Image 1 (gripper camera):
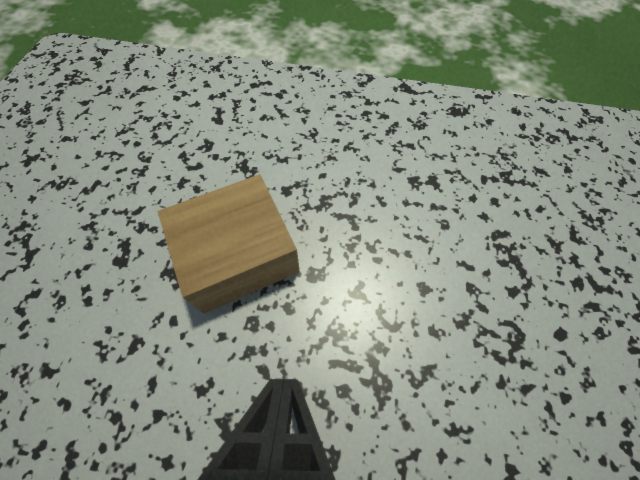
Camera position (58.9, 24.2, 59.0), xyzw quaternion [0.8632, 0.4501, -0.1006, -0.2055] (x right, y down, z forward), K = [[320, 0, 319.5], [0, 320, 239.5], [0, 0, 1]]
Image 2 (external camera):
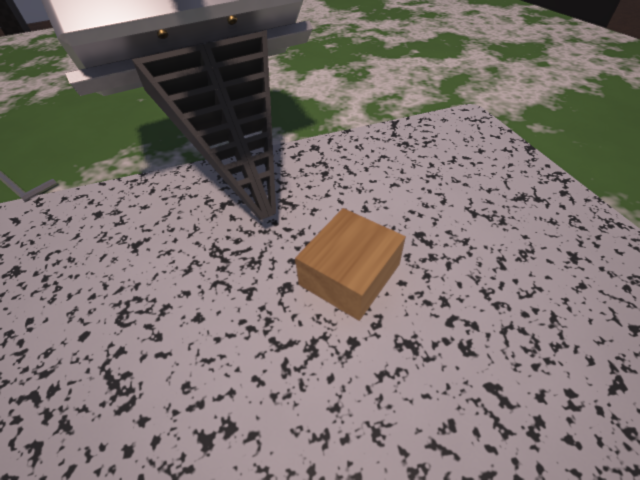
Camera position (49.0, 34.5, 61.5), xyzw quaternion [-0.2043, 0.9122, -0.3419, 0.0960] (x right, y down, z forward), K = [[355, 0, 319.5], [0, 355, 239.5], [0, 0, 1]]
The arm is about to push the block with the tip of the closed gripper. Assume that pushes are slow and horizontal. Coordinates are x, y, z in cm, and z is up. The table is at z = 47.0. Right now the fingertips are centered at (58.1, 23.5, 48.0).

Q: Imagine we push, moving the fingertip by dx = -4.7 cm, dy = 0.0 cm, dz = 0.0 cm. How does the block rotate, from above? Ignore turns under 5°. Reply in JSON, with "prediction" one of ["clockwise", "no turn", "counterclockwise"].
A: {"prediction": "clockwise"}

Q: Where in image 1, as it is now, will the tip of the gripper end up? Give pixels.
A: (215, 272)

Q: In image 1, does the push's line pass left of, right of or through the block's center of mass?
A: Left of it

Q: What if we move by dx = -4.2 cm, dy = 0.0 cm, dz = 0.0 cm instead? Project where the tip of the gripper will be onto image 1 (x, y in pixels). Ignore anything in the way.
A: (222, 283)

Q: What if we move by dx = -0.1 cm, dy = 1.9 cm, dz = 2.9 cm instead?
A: (337, 332)

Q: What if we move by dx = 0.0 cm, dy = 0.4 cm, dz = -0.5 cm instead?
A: (297, 379)
